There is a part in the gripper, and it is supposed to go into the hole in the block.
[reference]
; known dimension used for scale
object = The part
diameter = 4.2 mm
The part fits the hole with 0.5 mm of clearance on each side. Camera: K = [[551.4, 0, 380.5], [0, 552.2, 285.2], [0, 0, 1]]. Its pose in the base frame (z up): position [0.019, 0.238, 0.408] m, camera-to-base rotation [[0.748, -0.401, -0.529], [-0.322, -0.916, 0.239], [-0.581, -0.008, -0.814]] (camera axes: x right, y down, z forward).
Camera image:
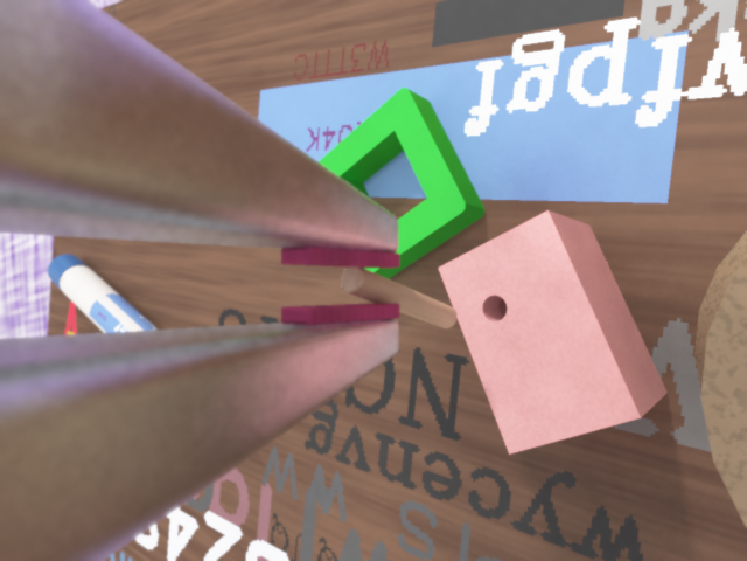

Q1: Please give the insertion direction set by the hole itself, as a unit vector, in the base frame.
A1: [0.00, 0.00, -1.00]
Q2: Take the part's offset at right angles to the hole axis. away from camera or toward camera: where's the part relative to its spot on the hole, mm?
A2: away from camera, 4.6 mm
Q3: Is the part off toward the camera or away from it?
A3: away
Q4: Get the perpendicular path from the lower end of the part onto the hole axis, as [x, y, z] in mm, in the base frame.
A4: [4.7, -0.4, 0.0]
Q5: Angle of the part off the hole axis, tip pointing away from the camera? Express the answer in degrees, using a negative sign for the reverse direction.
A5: 2
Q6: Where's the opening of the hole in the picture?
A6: (494, 308)
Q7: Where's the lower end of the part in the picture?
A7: (447, 317)
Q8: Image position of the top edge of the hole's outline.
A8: (493, 295)
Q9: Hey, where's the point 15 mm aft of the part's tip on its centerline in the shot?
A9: (404, 300)
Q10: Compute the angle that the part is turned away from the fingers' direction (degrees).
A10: 13
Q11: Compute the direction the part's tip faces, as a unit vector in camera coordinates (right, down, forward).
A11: [0.56, 0.23, 0.79]
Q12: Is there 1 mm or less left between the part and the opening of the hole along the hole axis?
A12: No
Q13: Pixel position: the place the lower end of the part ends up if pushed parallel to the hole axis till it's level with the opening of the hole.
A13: (473, 315)
